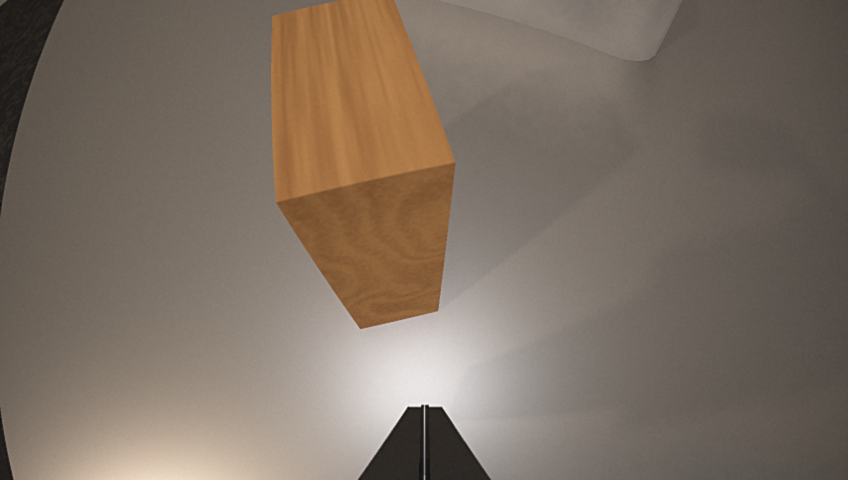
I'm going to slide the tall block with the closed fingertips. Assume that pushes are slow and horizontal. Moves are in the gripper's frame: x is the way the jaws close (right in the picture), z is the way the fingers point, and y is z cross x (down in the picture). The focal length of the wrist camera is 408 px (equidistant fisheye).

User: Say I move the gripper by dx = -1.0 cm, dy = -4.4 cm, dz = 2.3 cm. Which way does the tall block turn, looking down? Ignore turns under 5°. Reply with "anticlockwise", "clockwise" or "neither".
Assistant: neither

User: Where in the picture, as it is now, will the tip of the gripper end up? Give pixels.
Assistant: [395, 280]
